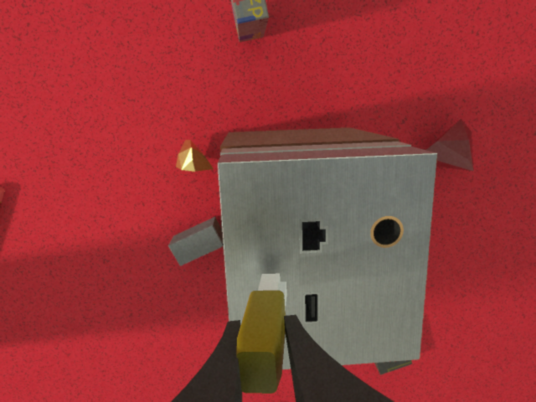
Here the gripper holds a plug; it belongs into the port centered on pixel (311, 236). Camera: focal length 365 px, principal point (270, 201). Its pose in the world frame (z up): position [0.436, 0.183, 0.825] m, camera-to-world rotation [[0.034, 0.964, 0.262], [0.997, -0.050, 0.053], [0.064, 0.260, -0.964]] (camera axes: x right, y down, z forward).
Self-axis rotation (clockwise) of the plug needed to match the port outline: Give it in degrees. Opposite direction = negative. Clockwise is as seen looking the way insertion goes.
2
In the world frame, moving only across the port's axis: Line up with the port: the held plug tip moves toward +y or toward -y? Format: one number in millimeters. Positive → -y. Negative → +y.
-16.4
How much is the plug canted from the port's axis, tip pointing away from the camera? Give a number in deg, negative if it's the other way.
3
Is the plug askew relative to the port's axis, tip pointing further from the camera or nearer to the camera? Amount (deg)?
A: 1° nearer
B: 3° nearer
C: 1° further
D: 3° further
D
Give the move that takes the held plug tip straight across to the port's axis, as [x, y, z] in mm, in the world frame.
[-16.4, 16.4, 0.0]
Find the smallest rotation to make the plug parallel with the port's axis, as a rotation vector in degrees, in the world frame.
[-9, 1, 0]
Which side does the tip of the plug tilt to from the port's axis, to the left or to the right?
right
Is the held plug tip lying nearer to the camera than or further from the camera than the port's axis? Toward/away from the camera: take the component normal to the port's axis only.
further
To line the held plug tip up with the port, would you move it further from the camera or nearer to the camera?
nearer
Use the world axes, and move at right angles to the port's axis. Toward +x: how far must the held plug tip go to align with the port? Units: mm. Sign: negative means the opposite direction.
-16.4
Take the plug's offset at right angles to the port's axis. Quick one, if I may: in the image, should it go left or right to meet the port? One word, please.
right
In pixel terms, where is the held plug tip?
(271, 287)
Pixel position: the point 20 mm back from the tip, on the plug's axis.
(266, 317)
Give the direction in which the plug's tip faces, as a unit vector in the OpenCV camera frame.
[0.09, -0.25, 0.96]
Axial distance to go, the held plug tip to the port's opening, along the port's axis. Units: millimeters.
8.6 mm
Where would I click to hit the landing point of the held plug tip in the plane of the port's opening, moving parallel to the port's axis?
(270, 277)
